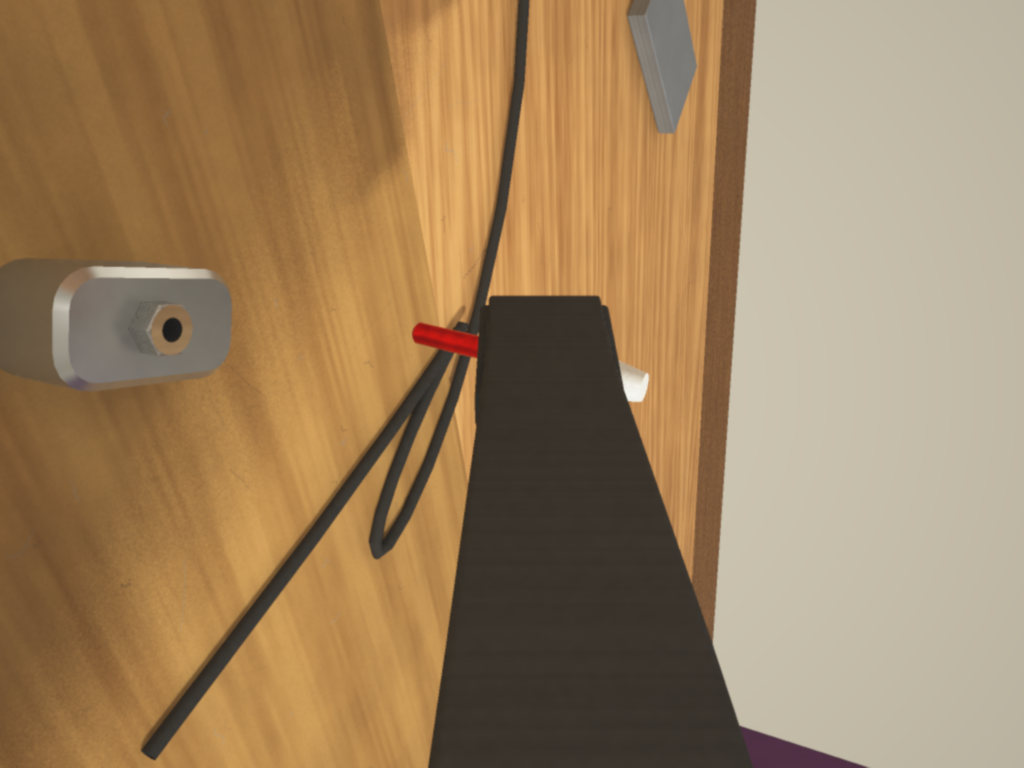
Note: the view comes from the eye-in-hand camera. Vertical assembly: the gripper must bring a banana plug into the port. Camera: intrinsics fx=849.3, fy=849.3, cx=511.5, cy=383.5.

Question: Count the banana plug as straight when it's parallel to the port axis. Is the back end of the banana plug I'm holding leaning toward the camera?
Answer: No.

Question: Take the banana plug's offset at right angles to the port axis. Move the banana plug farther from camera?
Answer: No

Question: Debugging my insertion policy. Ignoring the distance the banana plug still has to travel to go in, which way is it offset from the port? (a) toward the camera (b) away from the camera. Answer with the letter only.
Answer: b

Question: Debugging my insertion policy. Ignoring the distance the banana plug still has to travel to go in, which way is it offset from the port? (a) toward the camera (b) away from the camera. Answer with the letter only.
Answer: b

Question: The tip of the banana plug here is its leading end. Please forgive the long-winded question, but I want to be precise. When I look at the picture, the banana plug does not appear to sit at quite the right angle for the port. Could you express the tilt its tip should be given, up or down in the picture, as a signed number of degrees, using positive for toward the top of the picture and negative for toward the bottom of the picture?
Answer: -5°

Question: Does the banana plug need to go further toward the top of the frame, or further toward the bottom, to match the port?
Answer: Further toward the bottom

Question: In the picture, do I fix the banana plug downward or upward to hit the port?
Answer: Fix it downward in the picture.
